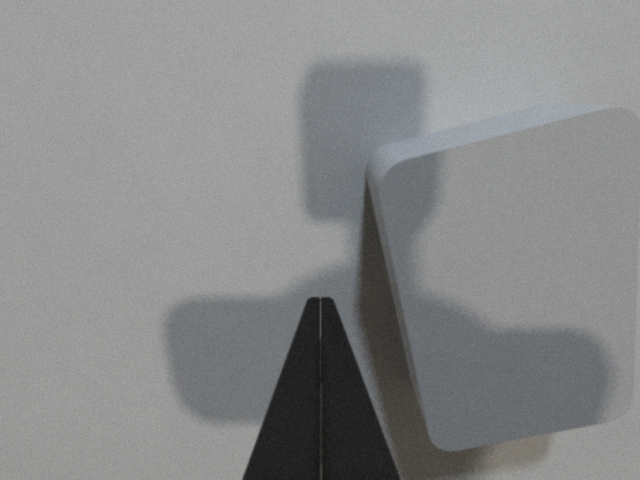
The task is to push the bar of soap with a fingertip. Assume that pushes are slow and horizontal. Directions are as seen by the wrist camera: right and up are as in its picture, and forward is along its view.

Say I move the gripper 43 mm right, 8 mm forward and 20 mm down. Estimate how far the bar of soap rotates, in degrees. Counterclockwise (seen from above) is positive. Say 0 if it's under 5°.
25

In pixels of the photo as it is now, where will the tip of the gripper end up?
(468, 369)

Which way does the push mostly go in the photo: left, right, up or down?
right
